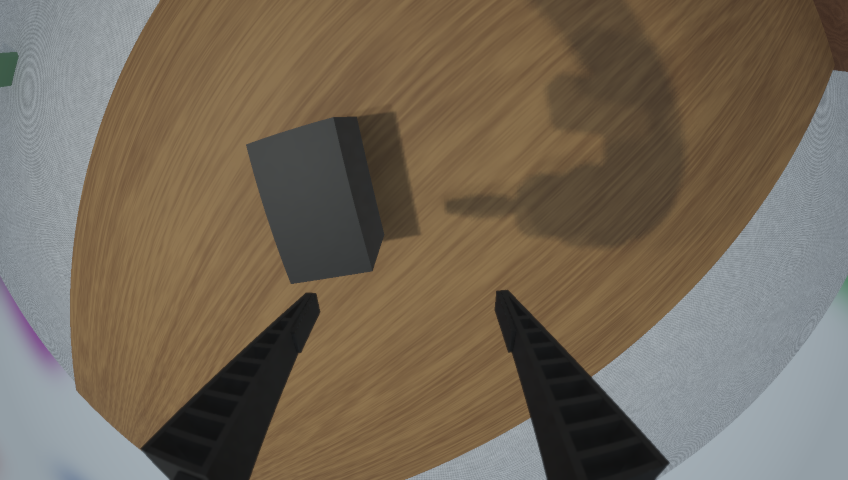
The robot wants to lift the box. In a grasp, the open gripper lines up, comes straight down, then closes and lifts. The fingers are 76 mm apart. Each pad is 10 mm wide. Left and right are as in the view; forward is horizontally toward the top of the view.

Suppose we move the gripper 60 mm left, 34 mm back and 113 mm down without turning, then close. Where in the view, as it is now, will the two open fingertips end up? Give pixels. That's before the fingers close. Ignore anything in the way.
(295, 260) and (385, 259)

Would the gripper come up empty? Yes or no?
Yes
